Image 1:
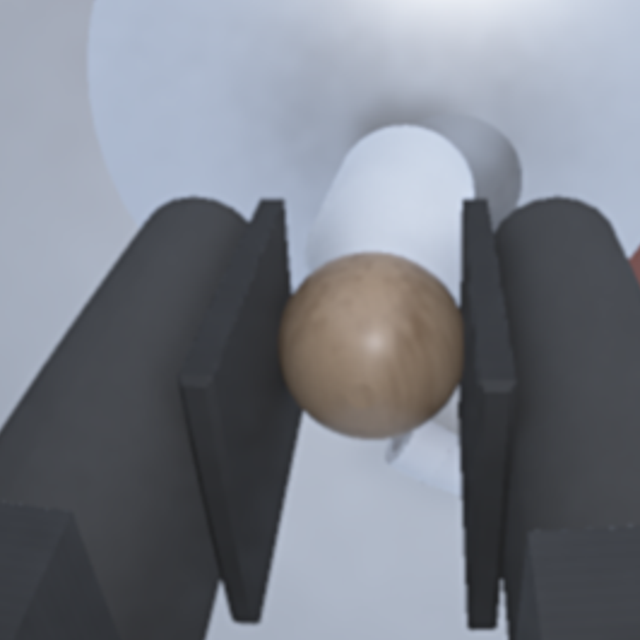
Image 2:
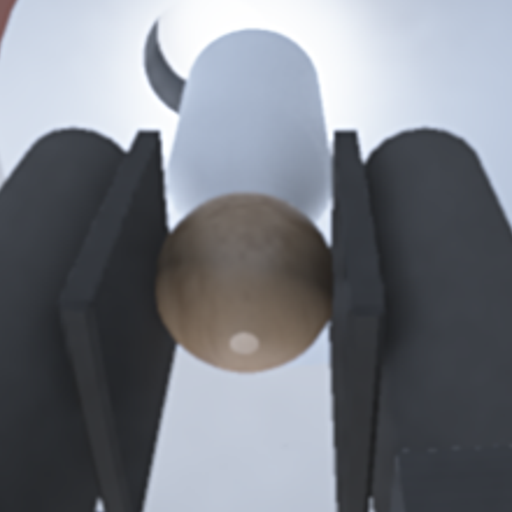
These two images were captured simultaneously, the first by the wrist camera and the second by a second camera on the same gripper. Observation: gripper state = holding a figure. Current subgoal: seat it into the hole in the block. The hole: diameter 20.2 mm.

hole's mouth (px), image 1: [452, 181]
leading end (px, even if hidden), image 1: [405, 191]
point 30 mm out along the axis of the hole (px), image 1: [455, 275]
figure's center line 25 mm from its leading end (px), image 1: [389, 264]
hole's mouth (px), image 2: [211, 61]
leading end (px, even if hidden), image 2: [253, 88]
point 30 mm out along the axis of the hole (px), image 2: [186, 152]
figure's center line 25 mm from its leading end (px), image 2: [249, 182]
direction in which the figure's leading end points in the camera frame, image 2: [-0.04, -0.44, 0.90]
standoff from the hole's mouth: 7.5 mm
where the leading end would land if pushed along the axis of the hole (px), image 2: [255, 69]
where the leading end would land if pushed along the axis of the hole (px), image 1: [407, 172]
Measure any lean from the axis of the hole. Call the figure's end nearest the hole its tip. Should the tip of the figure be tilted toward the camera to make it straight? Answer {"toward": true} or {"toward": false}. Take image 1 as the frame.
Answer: {"toward": true}
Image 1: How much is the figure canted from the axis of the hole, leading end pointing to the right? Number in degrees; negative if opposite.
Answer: 1.5
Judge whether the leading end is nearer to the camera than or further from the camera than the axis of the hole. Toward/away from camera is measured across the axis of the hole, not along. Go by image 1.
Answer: nearer
